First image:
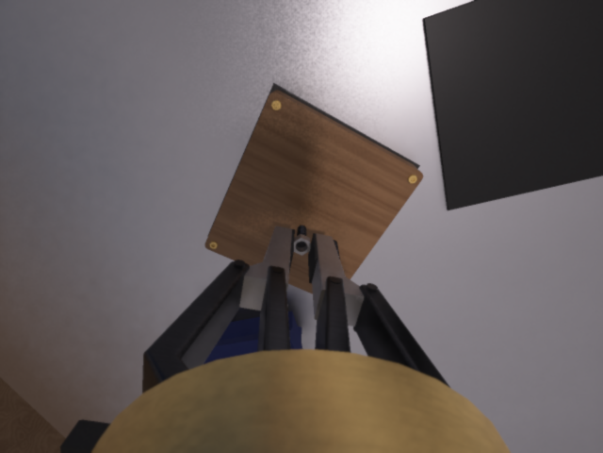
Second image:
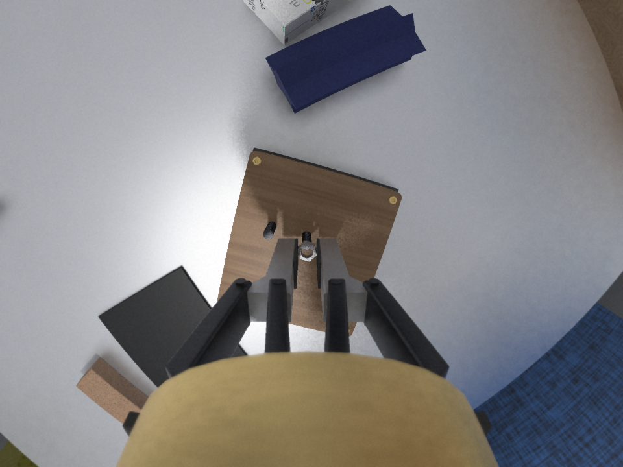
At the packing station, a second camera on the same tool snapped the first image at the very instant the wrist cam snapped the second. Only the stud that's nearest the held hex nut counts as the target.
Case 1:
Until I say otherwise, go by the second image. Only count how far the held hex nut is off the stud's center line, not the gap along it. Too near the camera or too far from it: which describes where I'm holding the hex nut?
Too far from it.
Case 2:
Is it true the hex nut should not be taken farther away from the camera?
Yes
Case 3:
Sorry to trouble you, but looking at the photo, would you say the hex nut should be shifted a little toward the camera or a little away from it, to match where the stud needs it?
toward
